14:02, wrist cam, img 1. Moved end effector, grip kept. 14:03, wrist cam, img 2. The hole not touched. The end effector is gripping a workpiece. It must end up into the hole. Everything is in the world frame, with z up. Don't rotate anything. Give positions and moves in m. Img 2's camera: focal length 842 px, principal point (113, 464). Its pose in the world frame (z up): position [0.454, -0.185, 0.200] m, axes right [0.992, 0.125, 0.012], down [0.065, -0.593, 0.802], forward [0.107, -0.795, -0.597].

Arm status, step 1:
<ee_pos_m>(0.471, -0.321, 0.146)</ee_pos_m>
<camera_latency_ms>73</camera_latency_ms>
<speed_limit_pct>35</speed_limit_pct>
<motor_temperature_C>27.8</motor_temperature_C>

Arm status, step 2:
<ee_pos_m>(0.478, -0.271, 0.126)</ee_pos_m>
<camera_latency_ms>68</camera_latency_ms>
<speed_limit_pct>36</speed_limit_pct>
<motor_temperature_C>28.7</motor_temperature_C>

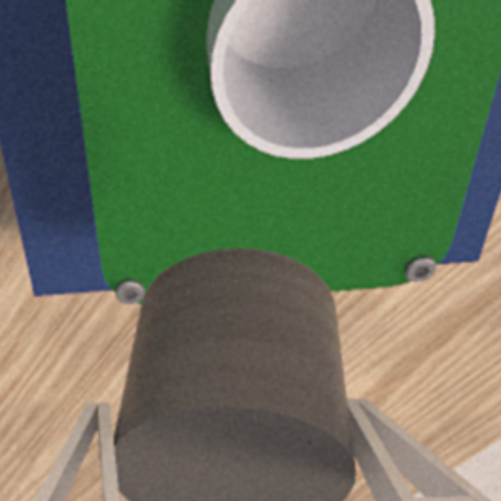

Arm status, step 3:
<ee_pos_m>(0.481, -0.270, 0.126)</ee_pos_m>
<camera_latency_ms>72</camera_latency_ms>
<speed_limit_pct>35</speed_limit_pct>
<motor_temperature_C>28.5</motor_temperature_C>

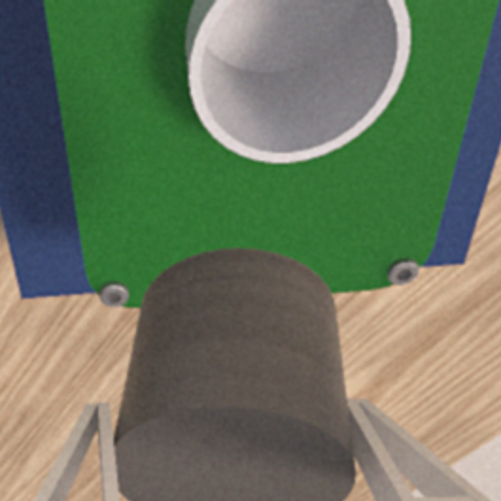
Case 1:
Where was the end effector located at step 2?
(0.478, -0.271, 0.126)
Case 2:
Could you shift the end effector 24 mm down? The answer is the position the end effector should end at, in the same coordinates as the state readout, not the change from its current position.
(0.481, -0.270, 0.102)
